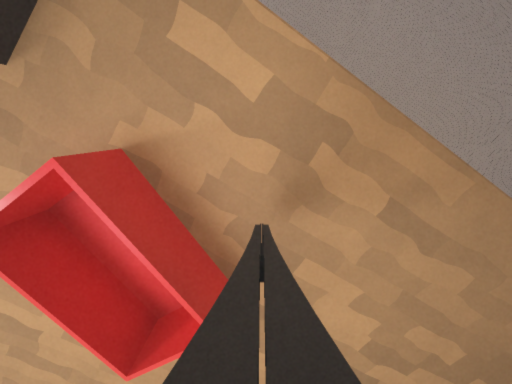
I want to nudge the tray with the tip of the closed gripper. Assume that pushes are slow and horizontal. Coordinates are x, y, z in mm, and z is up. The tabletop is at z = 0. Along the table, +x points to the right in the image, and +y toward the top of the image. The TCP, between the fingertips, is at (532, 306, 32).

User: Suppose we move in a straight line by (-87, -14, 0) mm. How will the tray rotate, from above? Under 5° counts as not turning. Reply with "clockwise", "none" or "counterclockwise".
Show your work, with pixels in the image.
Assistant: The push goes from (261, 234) to (135, 250).
In the image, it goes mostly left.
The center of mass is at (129, 260). Projected to the push's height, it's at (117, 272).
The push's line passes above the center of mass.
Pushing left, above the center of mass, turns it counterclockwise.
Answer: counterclockwise

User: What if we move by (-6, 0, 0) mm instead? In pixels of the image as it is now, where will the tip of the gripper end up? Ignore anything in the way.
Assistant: (252, 234)

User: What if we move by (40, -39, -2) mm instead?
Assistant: (316, 282)

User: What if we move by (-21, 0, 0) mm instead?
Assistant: (229, 234)

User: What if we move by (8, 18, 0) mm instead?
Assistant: (274, 209)

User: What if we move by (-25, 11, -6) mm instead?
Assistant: (225, 214)
